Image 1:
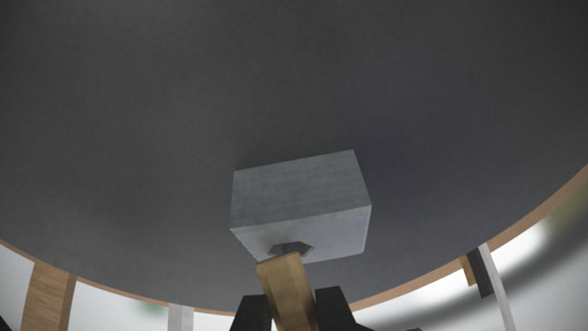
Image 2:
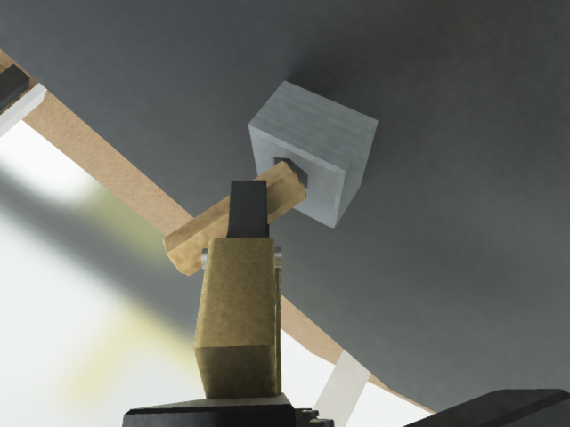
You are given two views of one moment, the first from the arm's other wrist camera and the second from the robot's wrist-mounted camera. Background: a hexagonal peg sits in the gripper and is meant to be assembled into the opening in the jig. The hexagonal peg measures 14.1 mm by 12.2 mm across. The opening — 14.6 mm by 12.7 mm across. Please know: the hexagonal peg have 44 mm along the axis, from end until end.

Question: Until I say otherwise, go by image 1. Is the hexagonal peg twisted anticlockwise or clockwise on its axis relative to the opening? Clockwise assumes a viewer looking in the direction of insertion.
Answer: Clockwise

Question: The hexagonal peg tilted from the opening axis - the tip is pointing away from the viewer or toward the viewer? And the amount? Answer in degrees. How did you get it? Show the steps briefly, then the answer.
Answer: If it were straight, the hexagonal peg would be seen about 69° from end-on
It's seen about 92° from end-on
Its tail end leans 92 - 69 = 23° away from the viewer, so its tip points toward the viewer
=> Toward, 23 degrees

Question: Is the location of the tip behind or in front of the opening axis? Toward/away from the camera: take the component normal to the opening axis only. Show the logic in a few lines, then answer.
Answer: Image 1: tip at (276,256), opening at (290,251)
Image 2: tip at (296,178), opening at (289,172)
Let g be the gap along the axis, d the offset away from image 1's camera, and s the offset to the right in image 1
s ≈ -4.6 mm
In image 1 it looks 1.4 mm out along the axis: 0.93 g + 0.38 d + 0.01 s = 1.4
In image 2 it looks 2.7 mm across the axis (right is positive): -0.99 d + 0.16 s = 2.7
Solving: g = 3.0 mm, d = -3.5 mm
=> In front
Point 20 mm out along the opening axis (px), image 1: (295,311)
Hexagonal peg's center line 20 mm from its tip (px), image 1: (295,316)
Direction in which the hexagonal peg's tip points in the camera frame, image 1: [-0.30, -0.91, 0.28]
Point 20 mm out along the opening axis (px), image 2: (255,220)
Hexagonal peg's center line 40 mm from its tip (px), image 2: (186,250)
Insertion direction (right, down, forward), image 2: [0.53, -0.77, 0.37]
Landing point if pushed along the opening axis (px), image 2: (301,171)
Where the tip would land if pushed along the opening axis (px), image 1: (275,248)

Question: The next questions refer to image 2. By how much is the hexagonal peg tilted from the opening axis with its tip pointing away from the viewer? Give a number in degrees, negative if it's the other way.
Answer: -18

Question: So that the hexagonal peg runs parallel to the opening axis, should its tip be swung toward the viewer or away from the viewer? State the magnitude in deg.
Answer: Away, 18 degrees
